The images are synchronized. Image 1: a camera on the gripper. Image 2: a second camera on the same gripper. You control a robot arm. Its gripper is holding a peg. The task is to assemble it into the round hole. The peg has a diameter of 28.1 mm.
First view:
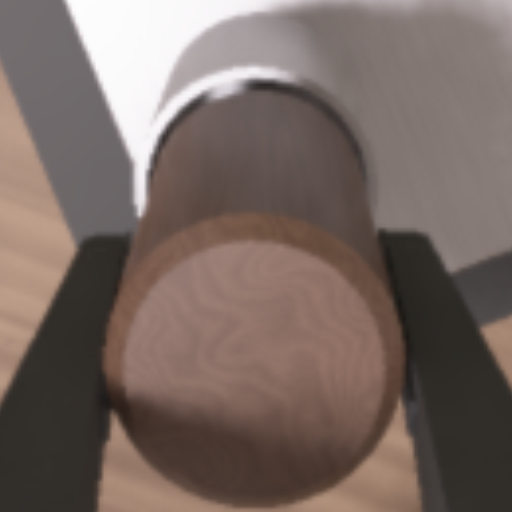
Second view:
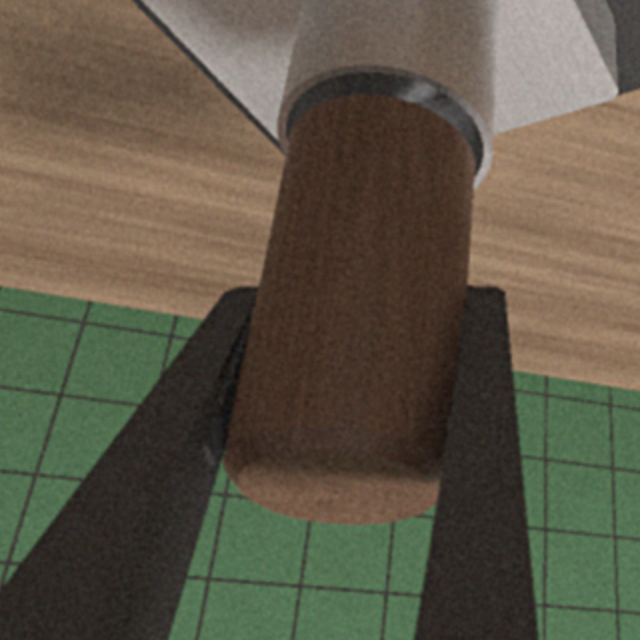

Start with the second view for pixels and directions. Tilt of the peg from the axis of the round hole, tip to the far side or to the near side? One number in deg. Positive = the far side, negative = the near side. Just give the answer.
0
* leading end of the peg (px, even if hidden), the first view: (257, 191)
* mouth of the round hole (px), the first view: (256, 188)
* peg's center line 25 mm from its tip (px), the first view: (256, 255)
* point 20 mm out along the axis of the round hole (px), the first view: (255, 237)
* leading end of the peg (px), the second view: (384, 152)
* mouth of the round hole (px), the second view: (386, 145)
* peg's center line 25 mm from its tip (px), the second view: (367, 286)
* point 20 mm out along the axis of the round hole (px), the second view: (373, 249)
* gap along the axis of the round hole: 1.3 mm
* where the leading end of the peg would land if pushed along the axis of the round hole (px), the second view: (385, 145)
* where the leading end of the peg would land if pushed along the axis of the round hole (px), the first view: (257, 188)
